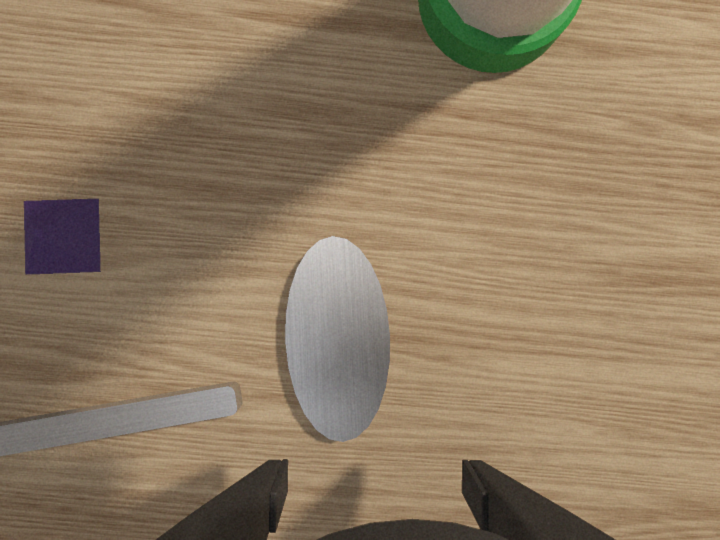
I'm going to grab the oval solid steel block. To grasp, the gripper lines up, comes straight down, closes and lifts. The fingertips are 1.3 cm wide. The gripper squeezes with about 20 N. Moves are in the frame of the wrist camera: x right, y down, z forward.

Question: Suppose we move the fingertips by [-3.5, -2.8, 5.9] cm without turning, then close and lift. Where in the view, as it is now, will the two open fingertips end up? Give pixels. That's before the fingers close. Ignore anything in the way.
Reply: [246, 361] and [367, 362]

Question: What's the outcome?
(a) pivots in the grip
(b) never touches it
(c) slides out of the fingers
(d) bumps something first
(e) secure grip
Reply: d
